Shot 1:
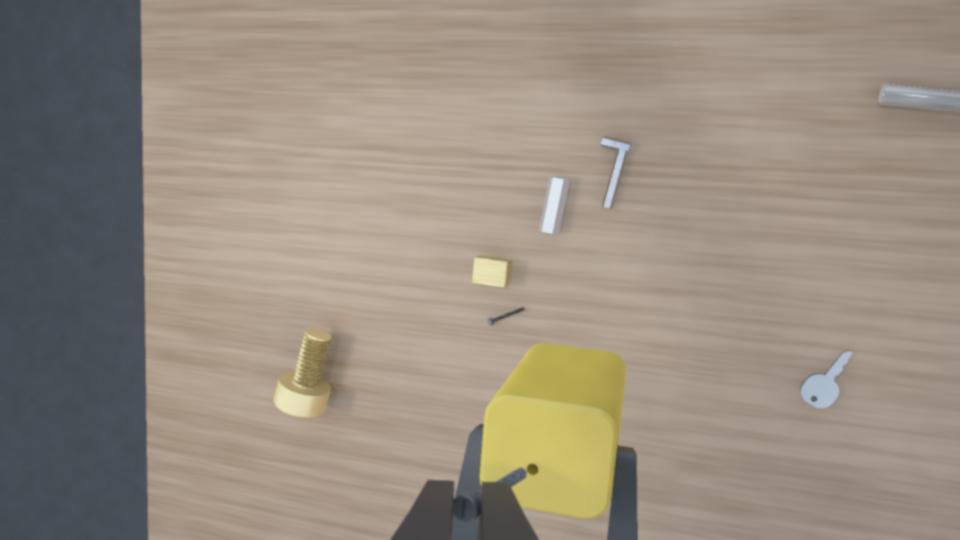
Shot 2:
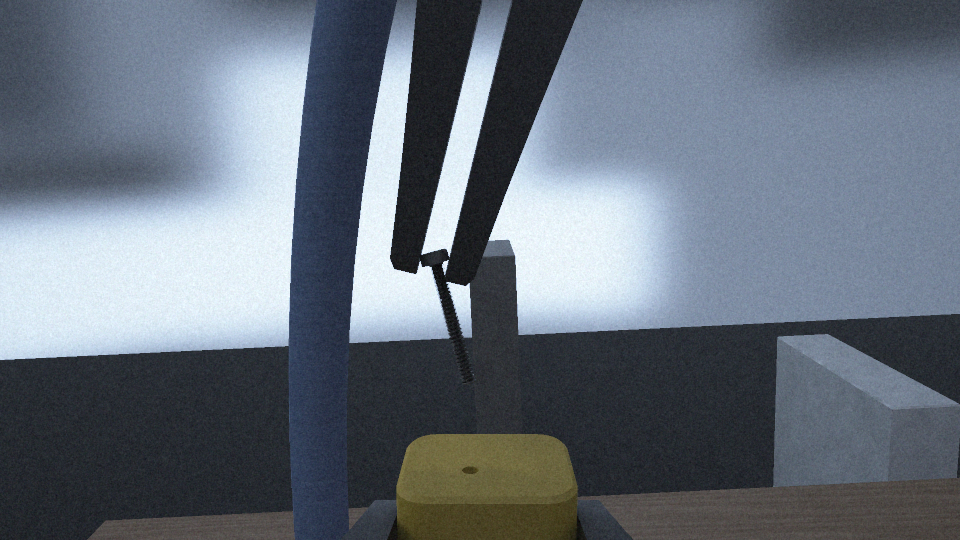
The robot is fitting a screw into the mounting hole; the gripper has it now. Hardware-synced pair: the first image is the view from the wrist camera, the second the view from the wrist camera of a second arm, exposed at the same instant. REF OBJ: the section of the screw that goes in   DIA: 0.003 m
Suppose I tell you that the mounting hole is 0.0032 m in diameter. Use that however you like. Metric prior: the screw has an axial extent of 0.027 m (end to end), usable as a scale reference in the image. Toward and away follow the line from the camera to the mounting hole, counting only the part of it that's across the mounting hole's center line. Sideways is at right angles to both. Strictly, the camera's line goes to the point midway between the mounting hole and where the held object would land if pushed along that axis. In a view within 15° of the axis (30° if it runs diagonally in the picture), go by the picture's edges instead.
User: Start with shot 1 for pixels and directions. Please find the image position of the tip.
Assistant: (521, 473)
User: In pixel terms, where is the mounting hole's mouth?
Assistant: (532, 469)
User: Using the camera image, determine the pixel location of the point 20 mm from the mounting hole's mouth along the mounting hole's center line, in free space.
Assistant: (517, 504)
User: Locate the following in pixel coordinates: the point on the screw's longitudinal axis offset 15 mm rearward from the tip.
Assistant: (492, 491)
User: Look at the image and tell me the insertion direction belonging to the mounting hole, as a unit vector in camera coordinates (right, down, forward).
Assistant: [0.23, -0.12, 0.97]
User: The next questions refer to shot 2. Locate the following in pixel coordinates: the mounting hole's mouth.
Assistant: (470, 470)
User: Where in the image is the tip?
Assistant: (469, 382)
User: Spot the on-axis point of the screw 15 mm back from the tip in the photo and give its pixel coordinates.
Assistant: (449, 311)
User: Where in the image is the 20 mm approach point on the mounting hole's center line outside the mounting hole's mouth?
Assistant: (469, 372)
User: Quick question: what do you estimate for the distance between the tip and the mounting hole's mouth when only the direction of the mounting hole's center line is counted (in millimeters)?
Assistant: 16
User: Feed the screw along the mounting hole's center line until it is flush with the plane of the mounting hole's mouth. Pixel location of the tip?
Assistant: (469, 457)
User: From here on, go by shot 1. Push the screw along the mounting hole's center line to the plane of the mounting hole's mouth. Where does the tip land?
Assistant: (533, 447)
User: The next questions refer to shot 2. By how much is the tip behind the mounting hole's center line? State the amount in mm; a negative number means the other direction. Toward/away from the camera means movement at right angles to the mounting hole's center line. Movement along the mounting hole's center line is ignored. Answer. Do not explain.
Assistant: 6
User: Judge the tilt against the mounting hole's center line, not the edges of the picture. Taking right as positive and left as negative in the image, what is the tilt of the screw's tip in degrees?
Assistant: 15°
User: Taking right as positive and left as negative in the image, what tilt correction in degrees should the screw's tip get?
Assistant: -15°
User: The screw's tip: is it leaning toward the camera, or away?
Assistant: toward
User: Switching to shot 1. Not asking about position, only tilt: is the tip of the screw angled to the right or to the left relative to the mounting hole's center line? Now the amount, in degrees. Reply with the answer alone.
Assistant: 16° right
